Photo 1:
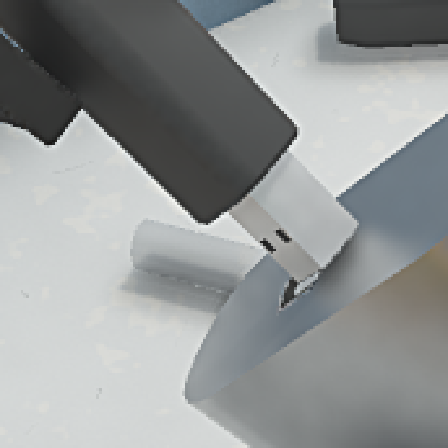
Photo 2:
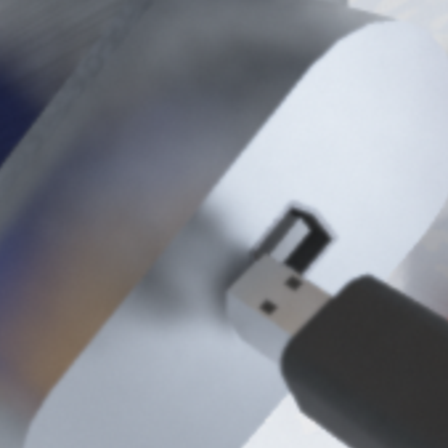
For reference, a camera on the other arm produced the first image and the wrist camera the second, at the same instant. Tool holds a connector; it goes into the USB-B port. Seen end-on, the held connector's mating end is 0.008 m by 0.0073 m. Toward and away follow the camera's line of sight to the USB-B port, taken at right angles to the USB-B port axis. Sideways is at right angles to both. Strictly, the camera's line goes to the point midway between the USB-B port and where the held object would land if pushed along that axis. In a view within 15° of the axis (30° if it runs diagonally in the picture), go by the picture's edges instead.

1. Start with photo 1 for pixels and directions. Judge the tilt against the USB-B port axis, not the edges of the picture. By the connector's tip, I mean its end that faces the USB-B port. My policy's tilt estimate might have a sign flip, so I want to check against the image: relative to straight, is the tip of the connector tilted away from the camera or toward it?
The tip is tilted toward the camera.

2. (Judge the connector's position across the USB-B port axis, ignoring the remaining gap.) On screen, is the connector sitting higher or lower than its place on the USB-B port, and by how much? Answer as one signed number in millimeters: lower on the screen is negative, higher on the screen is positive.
+3.4 mm

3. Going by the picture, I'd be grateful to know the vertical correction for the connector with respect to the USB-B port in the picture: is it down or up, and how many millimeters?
Down, 3.4 mm

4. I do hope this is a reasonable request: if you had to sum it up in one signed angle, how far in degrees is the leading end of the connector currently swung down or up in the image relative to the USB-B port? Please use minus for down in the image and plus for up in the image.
-6.0°

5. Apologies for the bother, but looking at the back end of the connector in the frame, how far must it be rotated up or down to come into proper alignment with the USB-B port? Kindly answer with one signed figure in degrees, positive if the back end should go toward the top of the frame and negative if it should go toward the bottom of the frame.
-6.0°

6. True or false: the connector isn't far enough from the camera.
True

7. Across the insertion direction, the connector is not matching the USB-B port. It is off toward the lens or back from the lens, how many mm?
Toward the lens, 4.8 mm.

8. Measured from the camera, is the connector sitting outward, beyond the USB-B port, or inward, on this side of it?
Inward
